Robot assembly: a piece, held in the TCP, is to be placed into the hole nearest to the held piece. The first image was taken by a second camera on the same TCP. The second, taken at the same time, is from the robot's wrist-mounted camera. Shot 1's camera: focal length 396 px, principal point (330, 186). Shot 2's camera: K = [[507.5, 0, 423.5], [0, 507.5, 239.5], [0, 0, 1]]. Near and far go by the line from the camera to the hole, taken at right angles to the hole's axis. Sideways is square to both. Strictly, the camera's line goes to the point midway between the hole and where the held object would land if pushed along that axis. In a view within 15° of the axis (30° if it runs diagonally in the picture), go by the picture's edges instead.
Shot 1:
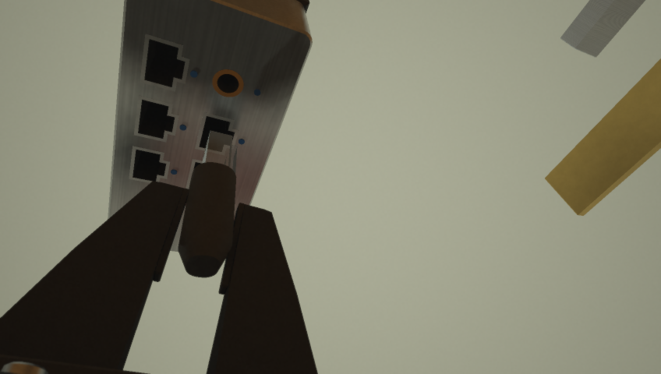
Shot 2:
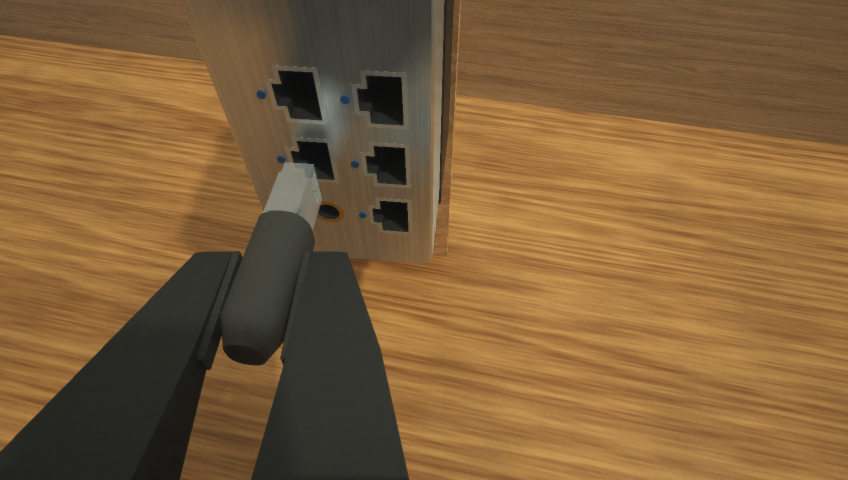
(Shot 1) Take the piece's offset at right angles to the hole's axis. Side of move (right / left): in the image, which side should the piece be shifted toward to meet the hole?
Left
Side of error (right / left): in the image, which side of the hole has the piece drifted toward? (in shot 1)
Right
